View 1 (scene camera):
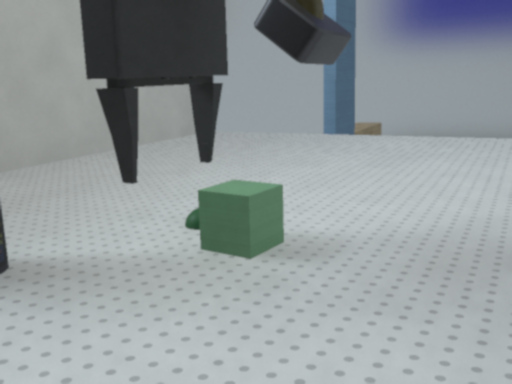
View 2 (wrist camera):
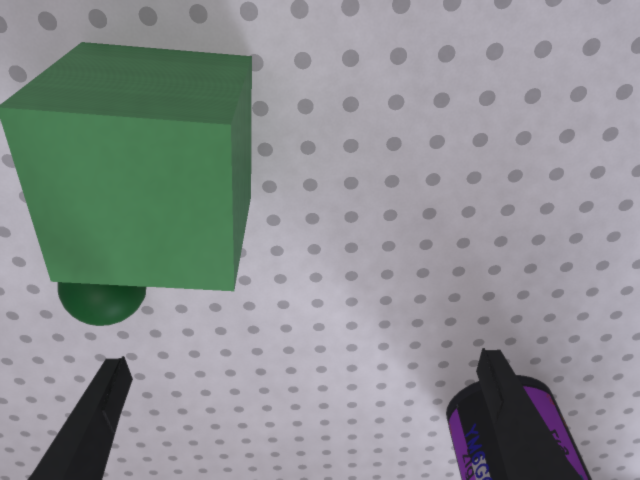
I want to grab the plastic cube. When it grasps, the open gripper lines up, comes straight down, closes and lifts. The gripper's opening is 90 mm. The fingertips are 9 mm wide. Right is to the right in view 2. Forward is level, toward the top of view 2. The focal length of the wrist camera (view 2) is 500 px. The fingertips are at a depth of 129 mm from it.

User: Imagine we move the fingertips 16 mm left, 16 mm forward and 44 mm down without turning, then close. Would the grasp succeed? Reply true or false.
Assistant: false
